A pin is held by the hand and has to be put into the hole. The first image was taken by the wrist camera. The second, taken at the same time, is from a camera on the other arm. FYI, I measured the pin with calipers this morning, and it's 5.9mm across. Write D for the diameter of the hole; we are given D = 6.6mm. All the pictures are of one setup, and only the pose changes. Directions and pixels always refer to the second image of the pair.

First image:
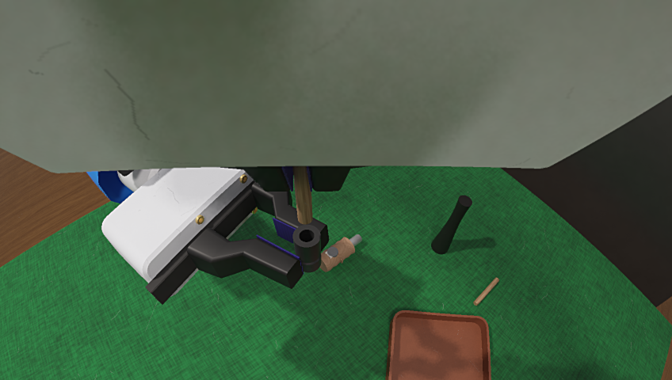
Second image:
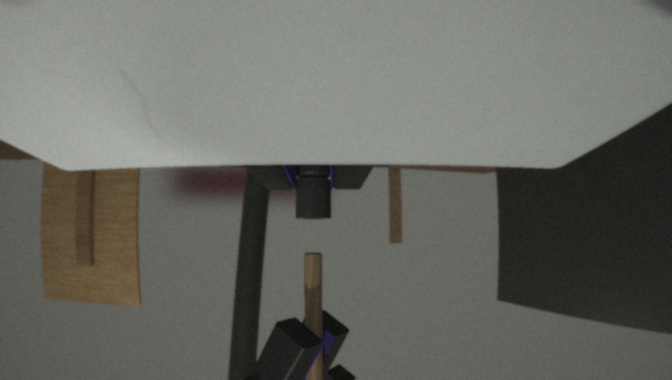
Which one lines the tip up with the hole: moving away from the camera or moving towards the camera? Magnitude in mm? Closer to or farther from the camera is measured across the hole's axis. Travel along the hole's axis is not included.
0.0 mm
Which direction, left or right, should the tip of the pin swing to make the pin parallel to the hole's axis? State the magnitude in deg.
0°
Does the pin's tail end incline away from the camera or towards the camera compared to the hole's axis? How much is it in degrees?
0°
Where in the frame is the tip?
(313, 252)
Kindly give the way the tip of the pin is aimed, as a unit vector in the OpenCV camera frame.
[0.00, -0.99, 0.13]
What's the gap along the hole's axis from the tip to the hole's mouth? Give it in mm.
11.6 mm

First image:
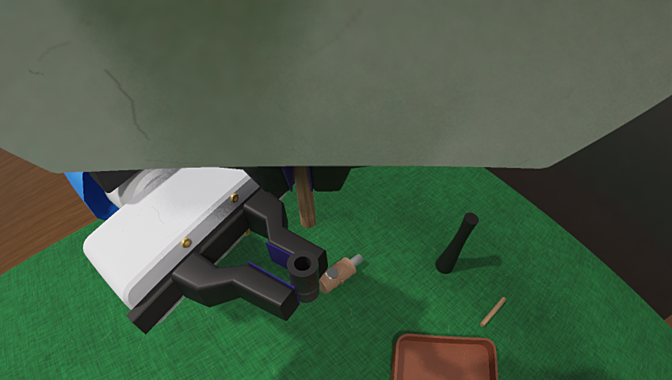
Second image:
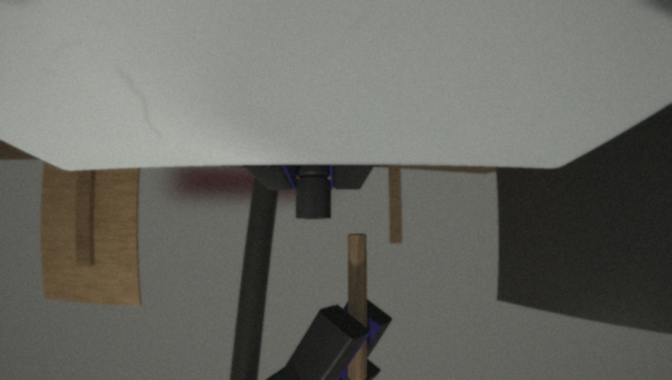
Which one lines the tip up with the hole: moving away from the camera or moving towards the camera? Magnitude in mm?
Away, 6.8 mm
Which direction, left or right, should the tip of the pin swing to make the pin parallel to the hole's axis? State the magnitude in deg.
0°
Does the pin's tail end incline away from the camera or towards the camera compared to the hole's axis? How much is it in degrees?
Towards, 3°
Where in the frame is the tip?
(357, 234)
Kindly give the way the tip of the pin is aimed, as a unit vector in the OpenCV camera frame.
[0.00, -0.98, 0.19]
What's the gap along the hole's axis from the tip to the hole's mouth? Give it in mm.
5.4 mm

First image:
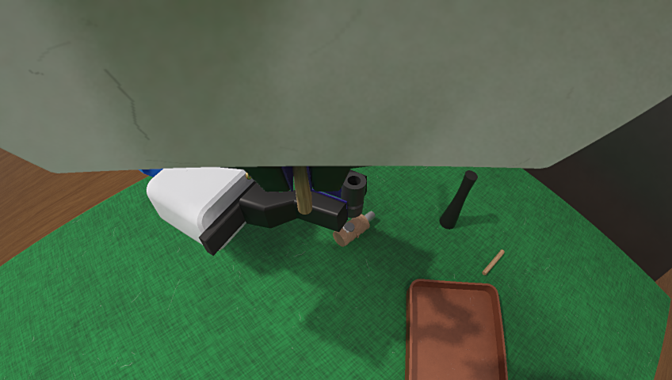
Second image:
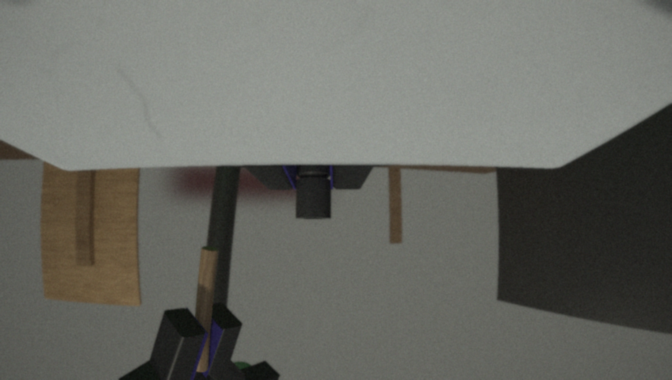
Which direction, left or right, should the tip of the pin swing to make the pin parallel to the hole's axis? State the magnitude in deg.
Left, 8°
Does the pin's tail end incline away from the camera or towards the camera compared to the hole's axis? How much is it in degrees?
Away, 9°
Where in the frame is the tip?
(210, 247)
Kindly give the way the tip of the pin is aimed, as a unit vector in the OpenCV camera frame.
[0.17, -0.99, 0.02]
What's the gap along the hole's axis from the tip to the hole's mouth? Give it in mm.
10.6 mm

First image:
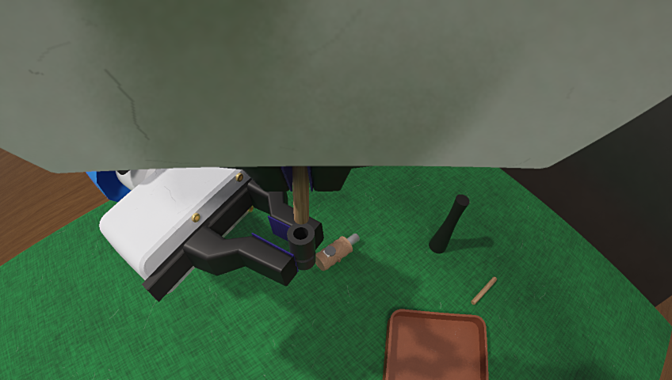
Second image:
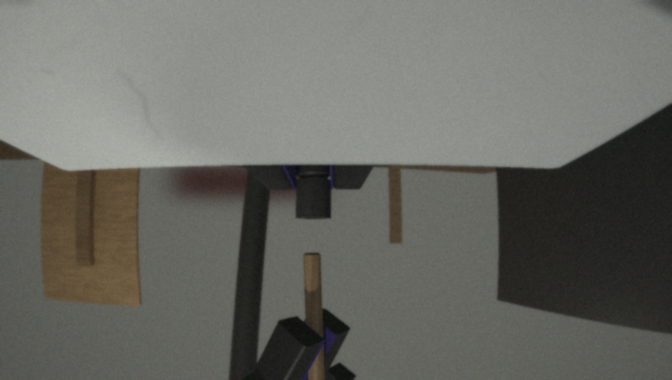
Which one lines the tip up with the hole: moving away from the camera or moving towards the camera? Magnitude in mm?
Towards, 1.7 mm
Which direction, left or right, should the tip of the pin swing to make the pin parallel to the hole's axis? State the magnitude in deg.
Right, 2°
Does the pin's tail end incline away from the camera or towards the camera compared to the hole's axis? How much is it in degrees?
Away, 2°
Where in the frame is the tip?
(311, 253)
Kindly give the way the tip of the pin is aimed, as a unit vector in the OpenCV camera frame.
[-0.03, -1.00, 0.09]
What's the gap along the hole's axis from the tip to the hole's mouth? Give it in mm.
11.8 mm
